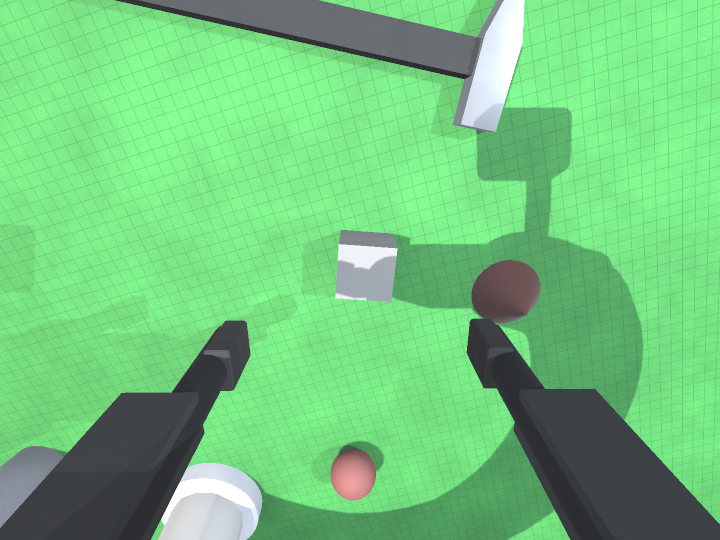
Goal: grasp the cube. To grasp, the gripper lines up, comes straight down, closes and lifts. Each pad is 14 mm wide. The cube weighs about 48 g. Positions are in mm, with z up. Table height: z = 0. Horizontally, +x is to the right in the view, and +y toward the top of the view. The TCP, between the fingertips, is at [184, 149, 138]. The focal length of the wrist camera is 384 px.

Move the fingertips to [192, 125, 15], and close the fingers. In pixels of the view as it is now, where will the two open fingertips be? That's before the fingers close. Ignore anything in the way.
[307, 281] and [429, 280]

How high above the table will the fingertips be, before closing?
15 mm

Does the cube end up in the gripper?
Yes

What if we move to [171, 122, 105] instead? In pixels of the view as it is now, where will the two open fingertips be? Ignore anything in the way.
[244, 351] and [418, 349]

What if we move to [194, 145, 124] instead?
[280, 330] and [481, 328]

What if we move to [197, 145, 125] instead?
[286, 332] and [488, 330]

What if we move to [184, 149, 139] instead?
[247, 340] and [469, 339]

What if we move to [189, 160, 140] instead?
[257, 315] and [484, 314]

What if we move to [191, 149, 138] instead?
[266, 338] and [485, 336]

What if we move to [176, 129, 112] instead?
[249, 348] and [432, 346]

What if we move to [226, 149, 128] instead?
[353, 326] and [559, 324]
